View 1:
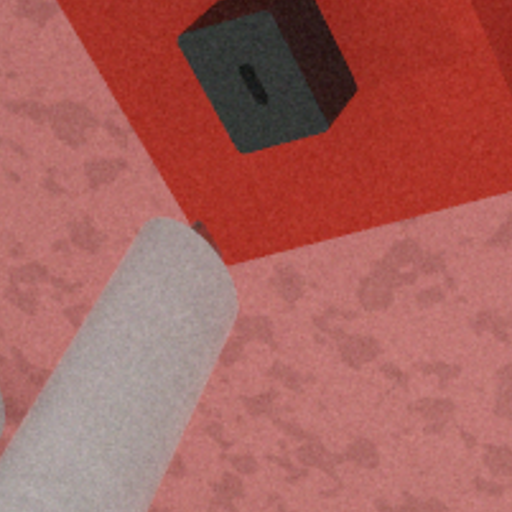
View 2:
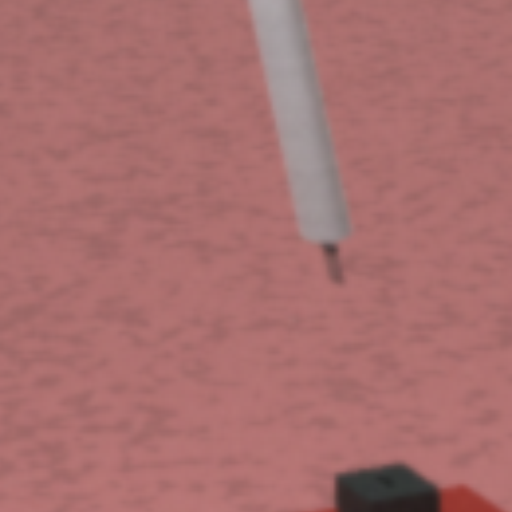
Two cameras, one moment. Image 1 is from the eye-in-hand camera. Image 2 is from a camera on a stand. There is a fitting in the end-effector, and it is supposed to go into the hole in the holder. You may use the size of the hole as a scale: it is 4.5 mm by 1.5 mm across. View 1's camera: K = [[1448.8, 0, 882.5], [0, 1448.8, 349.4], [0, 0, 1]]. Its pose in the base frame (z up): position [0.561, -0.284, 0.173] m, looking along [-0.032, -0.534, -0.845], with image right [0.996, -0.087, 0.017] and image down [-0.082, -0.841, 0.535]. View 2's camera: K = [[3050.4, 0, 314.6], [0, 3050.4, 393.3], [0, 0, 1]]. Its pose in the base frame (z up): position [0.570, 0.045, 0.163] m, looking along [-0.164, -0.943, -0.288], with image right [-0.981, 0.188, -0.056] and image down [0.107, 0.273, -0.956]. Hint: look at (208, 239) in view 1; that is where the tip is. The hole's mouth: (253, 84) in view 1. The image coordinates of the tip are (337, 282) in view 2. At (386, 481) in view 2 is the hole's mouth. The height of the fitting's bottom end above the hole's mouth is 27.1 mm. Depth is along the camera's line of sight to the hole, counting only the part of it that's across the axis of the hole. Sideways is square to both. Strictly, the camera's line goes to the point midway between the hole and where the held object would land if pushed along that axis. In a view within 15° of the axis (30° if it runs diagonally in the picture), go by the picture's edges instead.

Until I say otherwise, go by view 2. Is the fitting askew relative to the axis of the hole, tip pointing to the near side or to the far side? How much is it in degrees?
far side, 4°
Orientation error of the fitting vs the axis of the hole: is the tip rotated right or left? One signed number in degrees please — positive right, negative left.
9
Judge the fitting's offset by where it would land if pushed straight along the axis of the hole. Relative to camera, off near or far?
Far
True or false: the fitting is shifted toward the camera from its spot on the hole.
False
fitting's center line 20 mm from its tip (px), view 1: (147, 353)
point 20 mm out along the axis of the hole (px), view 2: (378, 337)
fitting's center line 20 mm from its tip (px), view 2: (305, 138)
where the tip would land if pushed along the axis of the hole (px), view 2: (348, 477)
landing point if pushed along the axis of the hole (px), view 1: (308, 114)
